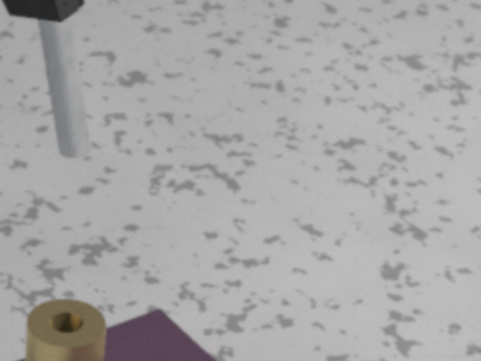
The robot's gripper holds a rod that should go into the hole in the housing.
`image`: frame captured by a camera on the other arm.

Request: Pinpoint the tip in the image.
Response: (75, 151)
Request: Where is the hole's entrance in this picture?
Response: (66, 322)
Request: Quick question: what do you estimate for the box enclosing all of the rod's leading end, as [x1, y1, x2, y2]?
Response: [59, 143, 91, 158]
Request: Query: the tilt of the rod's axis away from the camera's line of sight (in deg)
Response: 64.1 deg
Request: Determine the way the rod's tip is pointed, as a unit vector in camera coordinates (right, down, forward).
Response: [0.12, 0.85, 0.51]
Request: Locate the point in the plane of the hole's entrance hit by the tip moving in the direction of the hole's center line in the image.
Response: (66, 322)
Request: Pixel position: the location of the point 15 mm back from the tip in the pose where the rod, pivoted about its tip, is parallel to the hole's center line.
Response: (79, 73)
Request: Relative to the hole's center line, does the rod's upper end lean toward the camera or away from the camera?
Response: Away
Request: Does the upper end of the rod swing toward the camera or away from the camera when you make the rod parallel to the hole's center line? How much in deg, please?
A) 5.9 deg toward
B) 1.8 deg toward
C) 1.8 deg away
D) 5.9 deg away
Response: A
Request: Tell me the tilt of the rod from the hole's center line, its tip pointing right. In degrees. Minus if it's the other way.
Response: 10.7
